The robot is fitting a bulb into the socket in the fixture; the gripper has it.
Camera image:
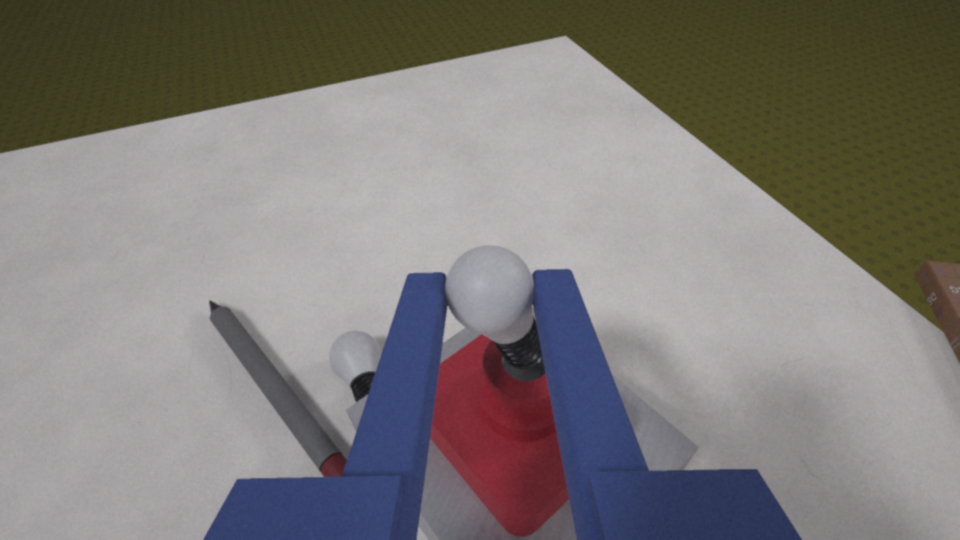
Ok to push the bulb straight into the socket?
Not yet. Swing the bulb's tail end 22° to the right, pivoting on its leading end. Then push it straight in.
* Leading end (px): [526, 351]
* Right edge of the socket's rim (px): [549, 362]
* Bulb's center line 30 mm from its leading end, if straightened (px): [531, 273]
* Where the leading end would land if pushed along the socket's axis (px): [525, 360]
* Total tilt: 22°
